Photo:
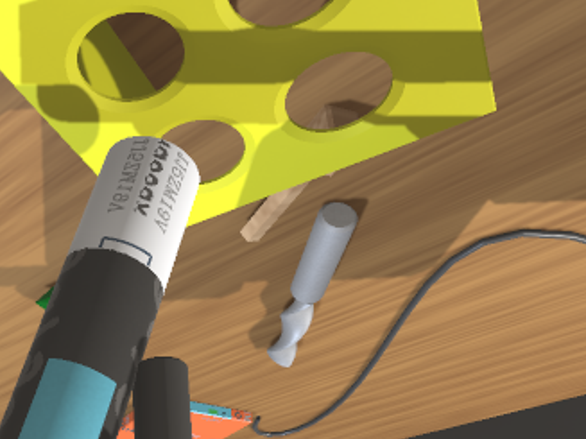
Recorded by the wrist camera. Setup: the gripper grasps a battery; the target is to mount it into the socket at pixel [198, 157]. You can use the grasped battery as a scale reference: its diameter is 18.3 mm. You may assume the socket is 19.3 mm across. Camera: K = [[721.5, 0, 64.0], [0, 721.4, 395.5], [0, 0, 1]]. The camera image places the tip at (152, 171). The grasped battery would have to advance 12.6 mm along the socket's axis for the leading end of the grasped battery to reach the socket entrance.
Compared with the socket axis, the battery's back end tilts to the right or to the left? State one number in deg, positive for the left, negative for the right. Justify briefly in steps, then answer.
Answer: Tip at (152, 171)
50 mm back along its center line: (68, 403)
If it were straight, that would be at (164, 416)
The difference has a component of 94.2 px to the left
At about 6.17 px/mm, that's 94.2 / 6.17 = 15.3 mm
Its back end leans asin(15.3 / 50) = 18° that way, so its tip points to the right
Answer: 18
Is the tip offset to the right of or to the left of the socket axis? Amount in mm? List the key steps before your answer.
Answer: Tip at (152, 171), socket at (198, 157)
Gap along the axis ≈ 12.6 mm
Pushed straight in, it lands at (149, 120)
Its miss has a component of 45.9 px to the left
Scale that way ≈ 5.03 px/mm
Offset = 45.9 / 5.03 = 9.1 mm
Answer: left, 9.1 mm
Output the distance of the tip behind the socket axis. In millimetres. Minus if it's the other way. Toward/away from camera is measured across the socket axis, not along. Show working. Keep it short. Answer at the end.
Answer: Tip at (152, 171), socket at (198, 157)
Gap along the axis ≈ 12.6 mm
Pushed straight in, it lands at (149, 120)
Its miss has a component of 43.0 px toward the viewer
Scale that way ≈ 3.57 px/mm
Offset = 43.0 / 3.57 = 12.0 mm
Answer: -12.0
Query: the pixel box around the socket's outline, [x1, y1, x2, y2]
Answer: [152, 123, 245, 188]
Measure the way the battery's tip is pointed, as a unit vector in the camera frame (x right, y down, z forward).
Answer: [0.32, -0.87, 0.37]
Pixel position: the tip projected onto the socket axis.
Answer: (202, 206)
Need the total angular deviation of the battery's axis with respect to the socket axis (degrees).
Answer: 18°
